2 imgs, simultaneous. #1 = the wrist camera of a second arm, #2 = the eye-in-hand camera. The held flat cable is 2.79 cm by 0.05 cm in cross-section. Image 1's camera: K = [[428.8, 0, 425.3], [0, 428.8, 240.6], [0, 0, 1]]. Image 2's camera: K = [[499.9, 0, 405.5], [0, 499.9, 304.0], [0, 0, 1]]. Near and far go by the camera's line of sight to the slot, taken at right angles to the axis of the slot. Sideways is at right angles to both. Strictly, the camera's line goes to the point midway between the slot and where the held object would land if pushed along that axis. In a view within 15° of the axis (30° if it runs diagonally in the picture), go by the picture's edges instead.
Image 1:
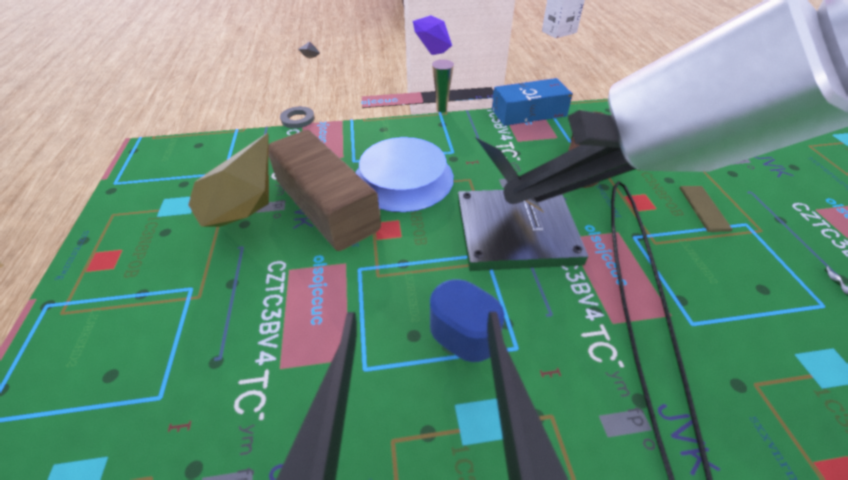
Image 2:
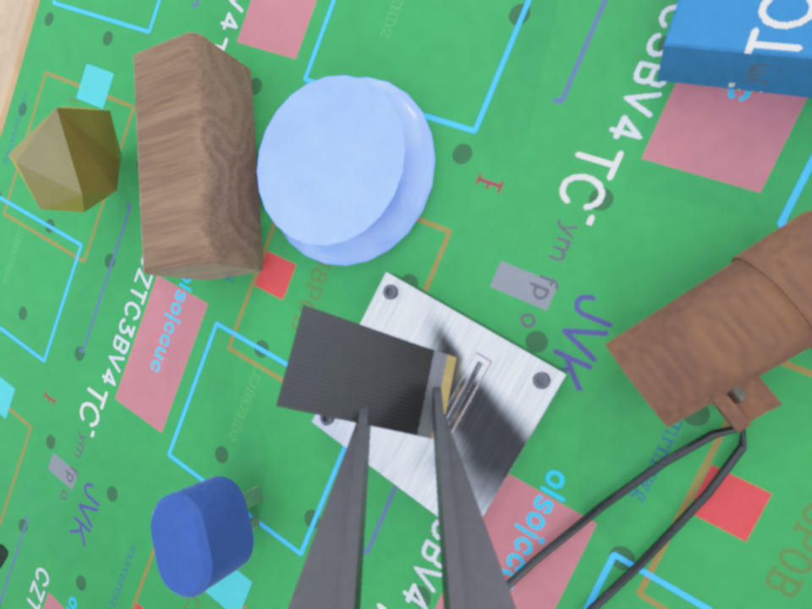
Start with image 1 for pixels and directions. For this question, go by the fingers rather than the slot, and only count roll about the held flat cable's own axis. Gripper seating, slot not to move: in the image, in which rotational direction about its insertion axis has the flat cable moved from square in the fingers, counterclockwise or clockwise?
Clockwise
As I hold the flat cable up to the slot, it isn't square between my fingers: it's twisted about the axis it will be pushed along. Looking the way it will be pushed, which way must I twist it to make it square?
Counterclockwise
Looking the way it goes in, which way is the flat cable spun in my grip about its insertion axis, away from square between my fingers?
Clockwise
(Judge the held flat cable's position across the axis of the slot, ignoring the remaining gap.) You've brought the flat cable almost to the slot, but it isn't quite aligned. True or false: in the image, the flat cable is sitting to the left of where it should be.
True
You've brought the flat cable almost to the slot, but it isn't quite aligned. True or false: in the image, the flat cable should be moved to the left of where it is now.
False
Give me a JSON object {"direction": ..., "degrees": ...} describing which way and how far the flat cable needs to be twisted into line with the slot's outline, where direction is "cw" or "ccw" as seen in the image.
{"direction": "cw", "degrees": 27}
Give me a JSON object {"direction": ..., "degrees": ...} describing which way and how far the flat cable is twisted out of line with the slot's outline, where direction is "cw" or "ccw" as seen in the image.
{"direction": "ccw", "degrees": 27}
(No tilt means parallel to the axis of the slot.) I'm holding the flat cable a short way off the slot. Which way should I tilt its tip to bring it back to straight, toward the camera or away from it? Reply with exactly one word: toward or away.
toward
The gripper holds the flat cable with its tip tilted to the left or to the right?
The tip is tilted to the right.
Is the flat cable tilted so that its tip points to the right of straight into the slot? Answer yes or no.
yes
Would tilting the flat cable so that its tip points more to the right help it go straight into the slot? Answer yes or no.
no
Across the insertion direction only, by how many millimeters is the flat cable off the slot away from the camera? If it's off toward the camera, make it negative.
-1.1 mm
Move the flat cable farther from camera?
Yes
